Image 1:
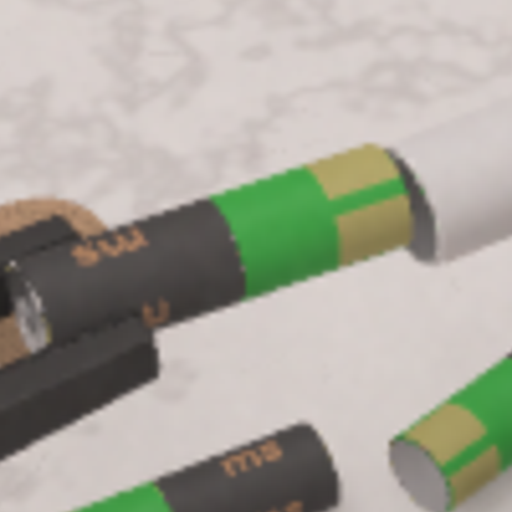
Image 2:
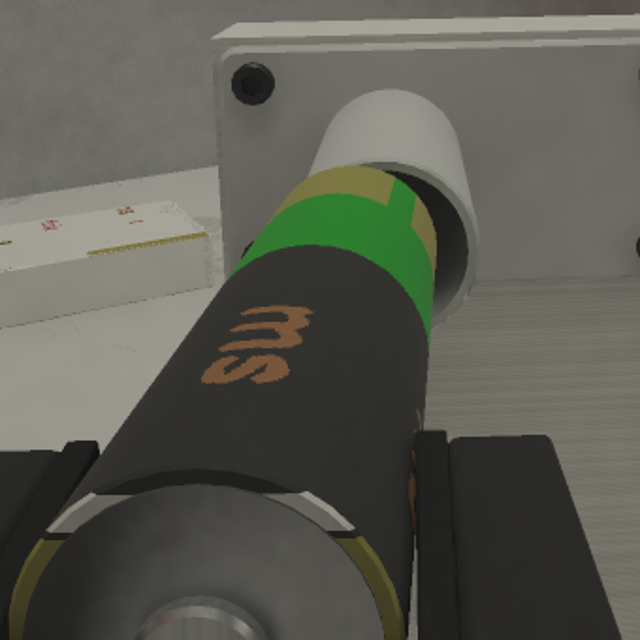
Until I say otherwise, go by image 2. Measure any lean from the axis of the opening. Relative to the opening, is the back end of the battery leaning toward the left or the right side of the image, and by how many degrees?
Toward the left side, 3 degrees
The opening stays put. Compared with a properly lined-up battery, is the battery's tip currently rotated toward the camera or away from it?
The tip is rotated 2° away from the camera.
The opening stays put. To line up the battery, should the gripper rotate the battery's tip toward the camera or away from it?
Rotate the tip 2° toward the camera.
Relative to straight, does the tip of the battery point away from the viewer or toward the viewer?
away
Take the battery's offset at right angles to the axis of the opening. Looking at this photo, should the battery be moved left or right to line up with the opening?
It should be moved right.
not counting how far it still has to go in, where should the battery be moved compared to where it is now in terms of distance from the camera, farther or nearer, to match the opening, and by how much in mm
farther, 1.0 mm
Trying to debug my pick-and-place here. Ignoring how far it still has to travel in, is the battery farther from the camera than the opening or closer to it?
Closer
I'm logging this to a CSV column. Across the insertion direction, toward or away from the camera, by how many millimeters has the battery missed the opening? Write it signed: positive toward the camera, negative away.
1.0
